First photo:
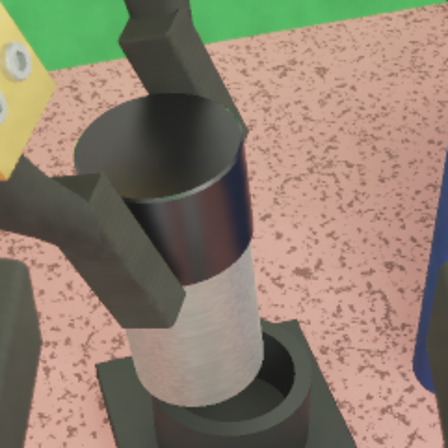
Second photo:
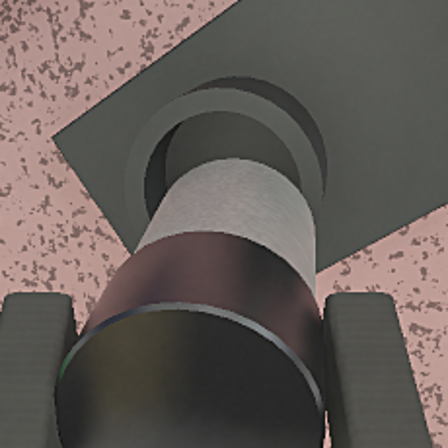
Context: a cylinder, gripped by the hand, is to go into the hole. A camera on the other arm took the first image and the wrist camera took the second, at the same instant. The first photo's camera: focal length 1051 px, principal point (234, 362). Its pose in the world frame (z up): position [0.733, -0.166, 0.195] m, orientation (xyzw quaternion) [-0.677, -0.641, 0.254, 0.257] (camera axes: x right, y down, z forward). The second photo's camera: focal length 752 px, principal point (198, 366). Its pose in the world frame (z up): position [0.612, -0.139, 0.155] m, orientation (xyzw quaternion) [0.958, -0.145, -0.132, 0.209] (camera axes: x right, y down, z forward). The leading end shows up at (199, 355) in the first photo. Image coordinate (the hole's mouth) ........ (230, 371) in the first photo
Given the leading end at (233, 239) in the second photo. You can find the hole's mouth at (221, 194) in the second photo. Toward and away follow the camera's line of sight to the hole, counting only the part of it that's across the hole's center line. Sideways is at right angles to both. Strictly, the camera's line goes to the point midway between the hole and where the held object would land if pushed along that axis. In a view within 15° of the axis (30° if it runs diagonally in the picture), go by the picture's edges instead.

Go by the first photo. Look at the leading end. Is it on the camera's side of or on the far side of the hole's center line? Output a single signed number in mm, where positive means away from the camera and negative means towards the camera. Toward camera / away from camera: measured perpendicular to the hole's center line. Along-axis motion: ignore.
-1
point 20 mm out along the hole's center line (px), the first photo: (228, 305)
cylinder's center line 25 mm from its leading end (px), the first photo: (182, 270)
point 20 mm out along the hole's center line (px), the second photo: (199, 226)
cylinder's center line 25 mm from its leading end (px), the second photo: (217, 303)
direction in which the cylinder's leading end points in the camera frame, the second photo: [0.13, -0.51, 0.85]
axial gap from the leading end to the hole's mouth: 7 mm
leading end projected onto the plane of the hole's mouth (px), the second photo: (239, 227)
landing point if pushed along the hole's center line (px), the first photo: (200, 377)

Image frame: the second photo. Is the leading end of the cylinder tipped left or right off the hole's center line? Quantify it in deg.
5° left
